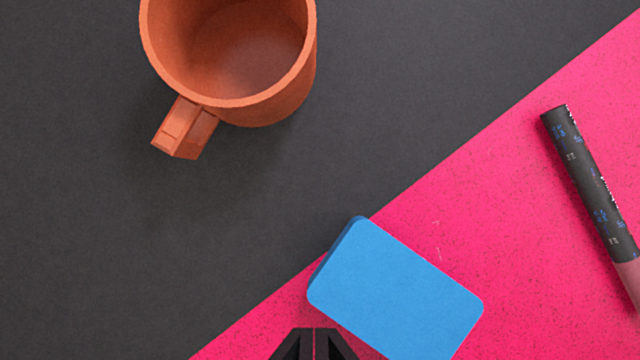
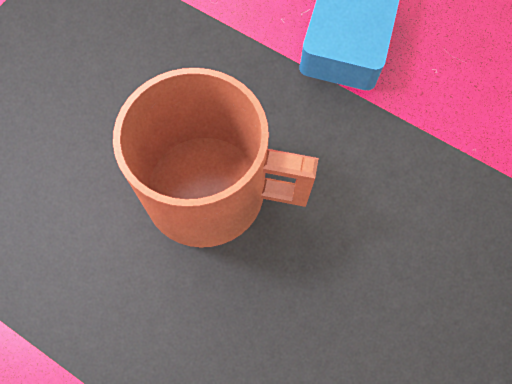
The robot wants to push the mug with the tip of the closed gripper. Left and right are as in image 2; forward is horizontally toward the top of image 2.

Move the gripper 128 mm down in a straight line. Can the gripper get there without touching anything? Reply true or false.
true
